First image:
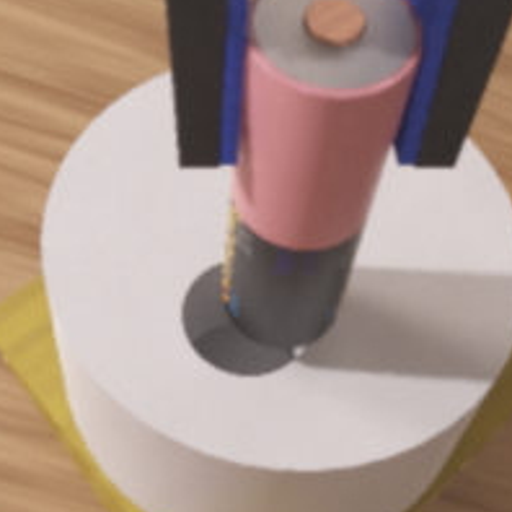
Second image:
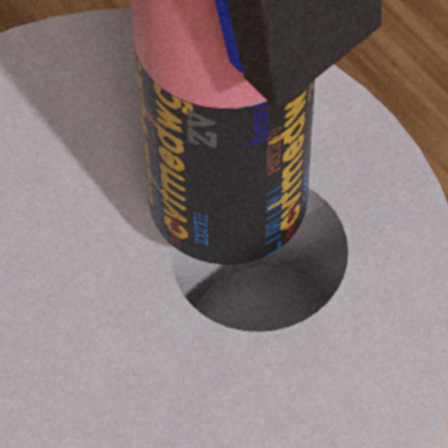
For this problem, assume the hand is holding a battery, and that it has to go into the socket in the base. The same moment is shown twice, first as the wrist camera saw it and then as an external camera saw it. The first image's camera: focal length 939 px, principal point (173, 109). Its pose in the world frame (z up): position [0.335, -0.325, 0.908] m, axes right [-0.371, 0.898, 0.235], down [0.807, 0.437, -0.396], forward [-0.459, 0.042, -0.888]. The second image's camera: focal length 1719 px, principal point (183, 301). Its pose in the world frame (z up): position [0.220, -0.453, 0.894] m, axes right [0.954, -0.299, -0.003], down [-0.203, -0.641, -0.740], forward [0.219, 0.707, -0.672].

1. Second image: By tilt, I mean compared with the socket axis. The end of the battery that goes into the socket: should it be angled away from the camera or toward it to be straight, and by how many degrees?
Away from the camera, 2°
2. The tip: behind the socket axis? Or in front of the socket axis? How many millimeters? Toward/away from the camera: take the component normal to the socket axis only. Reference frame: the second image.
Behind, 4.6 mm
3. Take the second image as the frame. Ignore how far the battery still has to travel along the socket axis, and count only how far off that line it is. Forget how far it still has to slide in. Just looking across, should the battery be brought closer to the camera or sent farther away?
closer
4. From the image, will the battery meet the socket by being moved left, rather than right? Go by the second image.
No
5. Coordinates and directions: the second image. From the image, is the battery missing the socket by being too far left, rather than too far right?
Yes
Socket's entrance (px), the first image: (245, 315)
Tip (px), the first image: (280, 294)
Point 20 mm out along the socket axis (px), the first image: (253, 257)
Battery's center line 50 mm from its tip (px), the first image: (313, 126)
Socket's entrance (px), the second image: (259, 252)
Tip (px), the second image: (227, 197)
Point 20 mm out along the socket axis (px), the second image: (253, 174)
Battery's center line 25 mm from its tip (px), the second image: (226, 84)
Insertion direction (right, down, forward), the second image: [0.08, 0.45, 0.89]
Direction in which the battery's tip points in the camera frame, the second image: [0.03, 0.48, 0.88]
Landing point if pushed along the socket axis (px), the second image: (231, 225)
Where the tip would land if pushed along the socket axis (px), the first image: (277, 314)
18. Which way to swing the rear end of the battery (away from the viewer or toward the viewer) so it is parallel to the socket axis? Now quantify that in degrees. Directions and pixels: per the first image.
Away, 3°
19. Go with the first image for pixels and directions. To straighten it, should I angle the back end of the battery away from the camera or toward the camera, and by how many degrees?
Away from the camera, 3 degrees
